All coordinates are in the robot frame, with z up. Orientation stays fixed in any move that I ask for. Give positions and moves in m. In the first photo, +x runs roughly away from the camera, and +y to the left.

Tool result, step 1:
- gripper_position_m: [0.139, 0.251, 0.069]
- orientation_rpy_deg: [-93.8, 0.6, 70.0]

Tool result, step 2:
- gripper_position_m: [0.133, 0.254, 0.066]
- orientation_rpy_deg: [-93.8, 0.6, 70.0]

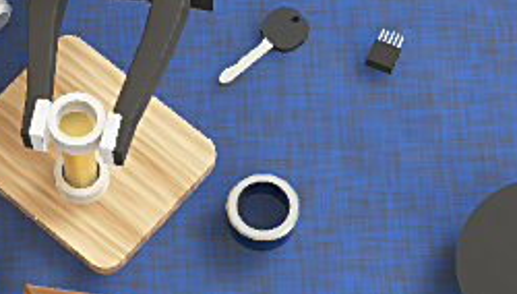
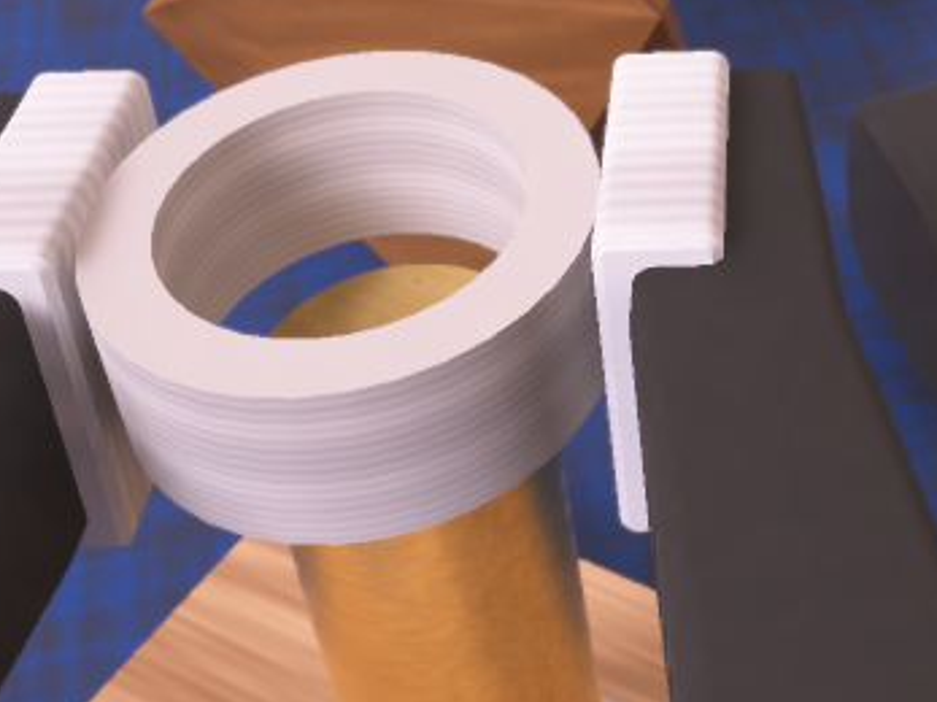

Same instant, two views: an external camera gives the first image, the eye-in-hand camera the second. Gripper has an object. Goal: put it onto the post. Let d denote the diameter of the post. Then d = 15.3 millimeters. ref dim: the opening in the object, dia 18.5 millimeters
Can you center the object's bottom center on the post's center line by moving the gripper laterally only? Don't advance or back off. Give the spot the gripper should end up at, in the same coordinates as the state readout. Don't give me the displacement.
[0.134, 0.255, 0.066]
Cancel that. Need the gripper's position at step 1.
[0.139, 0.251, 0.069]
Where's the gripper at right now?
[0.133, 0.254, 0.066]
